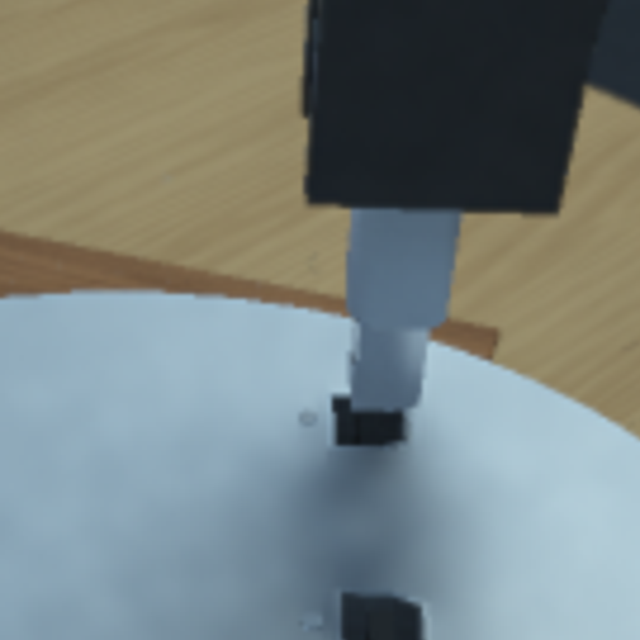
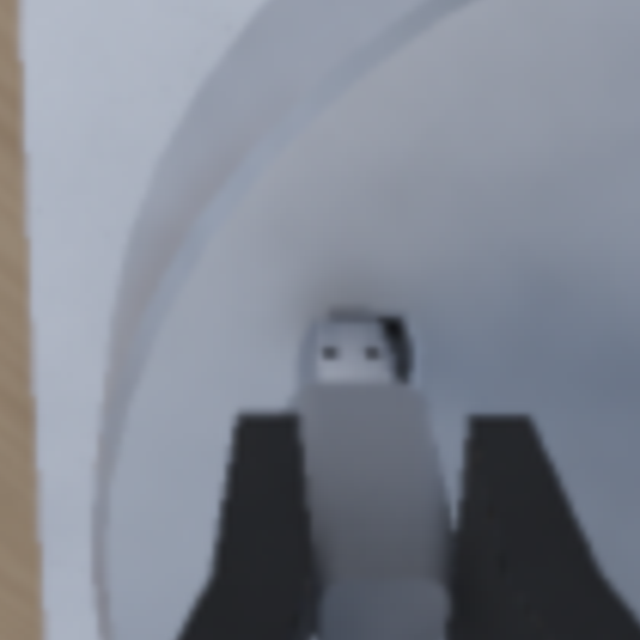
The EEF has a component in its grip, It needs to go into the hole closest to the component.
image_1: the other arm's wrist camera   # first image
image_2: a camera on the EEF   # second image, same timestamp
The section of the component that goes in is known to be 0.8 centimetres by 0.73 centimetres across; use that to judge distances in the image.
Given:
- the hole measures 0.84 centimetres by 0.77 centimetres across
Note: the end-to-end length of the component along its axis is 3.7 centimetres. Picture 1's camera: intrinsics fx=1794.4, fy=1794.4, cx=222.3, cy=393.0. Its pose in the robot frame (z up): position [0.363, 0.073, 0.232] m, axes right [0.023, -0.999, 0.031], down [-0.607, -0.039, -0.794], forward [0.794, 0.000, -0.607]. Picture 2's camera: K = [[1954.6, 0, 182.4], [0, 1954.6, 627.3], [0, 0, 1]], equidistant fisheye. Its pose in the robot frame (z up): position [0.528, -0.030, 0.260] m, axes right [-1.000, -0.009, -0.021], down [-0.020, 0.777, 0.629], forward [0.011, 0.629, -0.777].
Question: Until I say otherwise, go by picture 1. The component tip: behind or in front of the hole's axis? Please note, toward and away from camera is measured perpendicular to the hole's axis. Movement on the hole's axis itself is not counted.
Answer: Behind
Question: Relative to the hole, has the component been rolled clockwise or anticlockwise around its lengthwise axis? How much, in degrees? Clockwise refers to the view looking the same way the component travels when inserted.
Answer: Anticlockwise, 0.5°
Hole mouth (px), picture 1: [369, 421]
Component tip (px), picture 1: [383, 388]
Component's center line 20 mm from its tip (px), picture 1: [403, 233]
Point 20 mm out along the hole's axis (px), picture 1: [385, 265]
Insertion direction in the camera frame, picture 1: [-0.03, 0.79, 0.61]
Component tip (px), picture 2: [343, 356]
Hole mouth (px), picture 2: [366, 354]
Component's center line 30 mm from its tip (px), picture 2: [374, 565]
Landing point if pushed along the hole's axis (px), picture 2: [342, 339]
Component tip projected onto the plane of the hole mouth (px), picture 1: [381, 409]
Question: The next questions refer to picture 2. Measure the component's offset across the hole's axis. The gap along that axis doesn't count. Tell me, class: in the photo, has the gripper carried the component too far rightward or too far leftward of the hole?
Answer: It has carried it too far leftward.
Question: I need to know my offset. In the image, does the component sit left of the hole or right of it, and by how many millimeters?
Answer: Left of it, 2.0 mm
